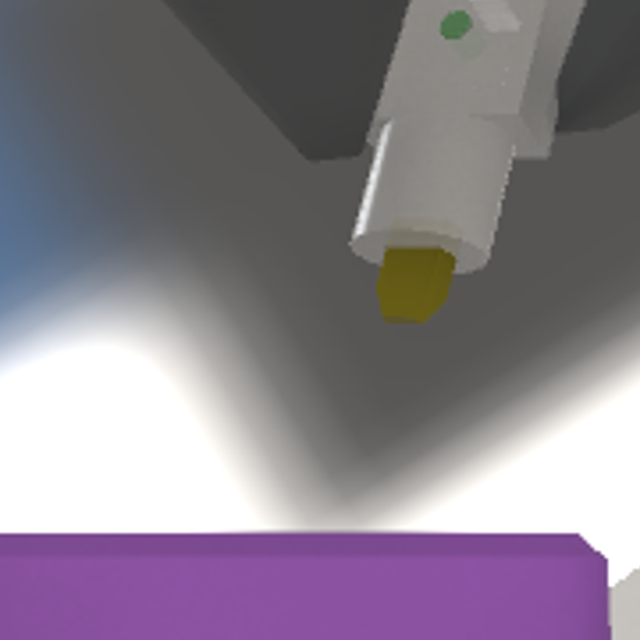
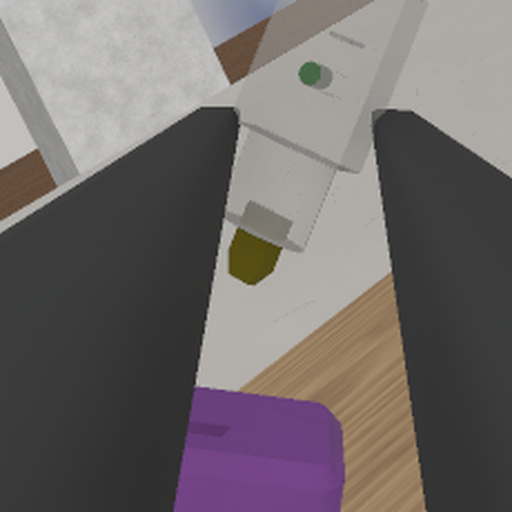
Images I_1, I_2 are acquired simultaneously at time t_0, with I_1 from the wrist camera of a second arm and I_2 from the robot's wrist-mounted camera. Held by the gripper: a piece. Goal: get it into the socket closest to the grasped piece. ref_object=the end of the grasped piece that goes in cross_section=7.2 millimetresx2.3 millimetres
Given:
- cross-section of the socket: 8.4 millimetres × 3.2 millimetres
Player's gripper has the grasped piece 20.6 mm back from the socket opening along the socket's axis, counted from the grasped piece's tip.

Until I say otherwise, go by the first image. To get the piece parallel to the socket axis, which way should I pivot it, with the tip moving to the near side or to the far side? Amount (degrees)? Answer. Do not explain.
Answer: 9° to the far side
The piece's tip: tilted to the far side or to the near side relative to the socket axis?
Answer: near side
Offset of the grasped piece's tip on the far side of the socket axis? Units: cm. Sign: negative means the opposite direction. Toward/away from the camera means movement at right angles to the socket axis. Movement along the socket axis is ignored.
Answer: 0.3
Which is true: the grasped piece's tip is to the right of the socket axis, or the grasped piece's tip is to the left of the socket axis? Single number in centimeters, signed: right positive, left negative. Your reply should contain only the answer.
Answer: 0.3
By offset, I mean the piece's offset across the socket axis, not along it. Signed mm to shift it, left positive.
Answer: 3 mm
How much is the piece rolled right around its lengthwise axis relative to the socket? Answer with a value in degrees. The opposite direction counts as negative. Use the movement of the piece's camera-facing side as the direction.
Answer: -30
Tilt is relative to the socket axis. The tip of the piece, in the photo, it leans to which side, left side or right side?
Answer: left
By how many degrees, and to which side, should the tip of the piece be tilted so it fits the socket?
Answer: 14° to the right
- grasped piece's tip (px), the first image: (400,320)
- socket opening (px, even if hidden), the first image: (373,539)
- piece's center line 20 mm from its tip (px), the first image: (448,133)
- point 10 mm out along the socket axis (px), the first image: (372,428)
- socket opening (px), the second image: (199,428)
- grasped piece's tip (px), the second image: (240,279)
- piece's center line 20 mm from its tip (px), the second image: (295,143)
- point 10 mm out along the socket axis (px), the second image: (208,358)
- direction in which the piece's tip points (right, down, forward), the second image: [-0.38, 0.92, -0.04]
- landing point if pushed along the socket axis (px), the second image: (221,422)
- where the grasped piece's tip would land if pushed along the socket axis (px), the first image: (403,542)
